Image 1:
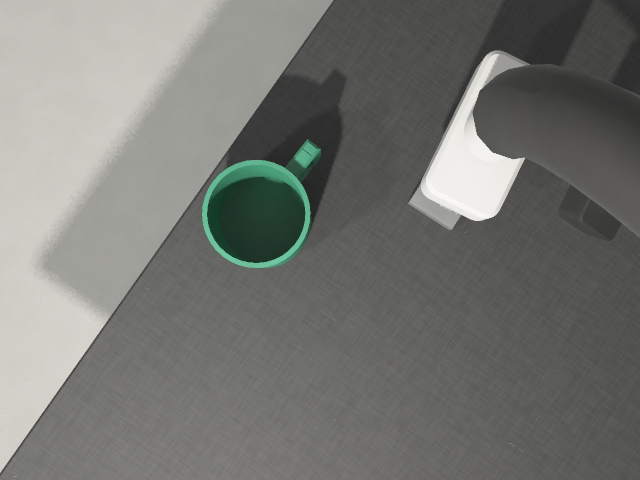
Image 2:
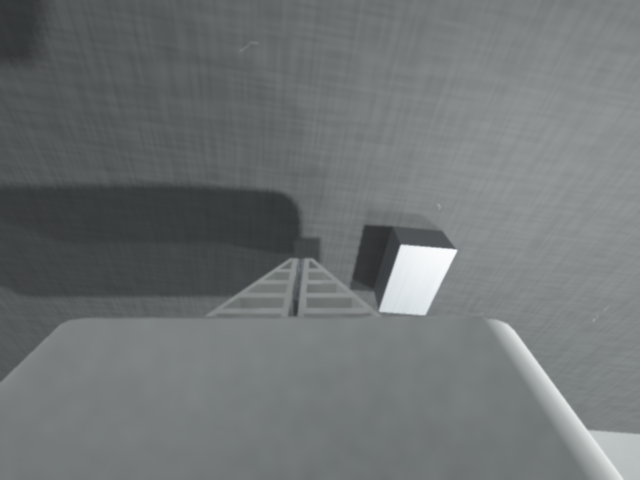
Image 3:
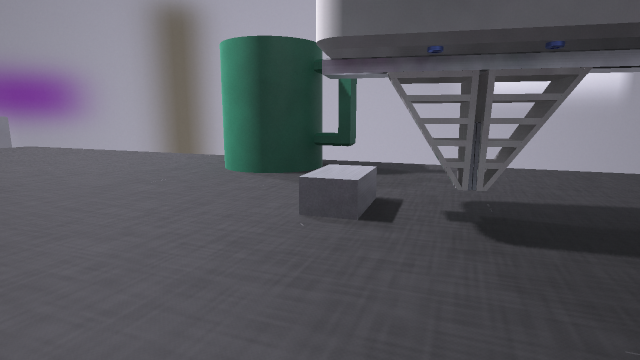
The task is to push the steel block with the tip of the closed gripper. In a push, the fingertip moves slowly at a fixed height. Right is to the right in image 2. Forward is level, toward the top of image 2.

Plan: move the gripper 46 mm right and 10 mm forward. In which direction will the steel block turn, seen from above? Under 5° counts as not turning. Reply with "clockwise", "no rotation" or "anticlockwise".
clockwise
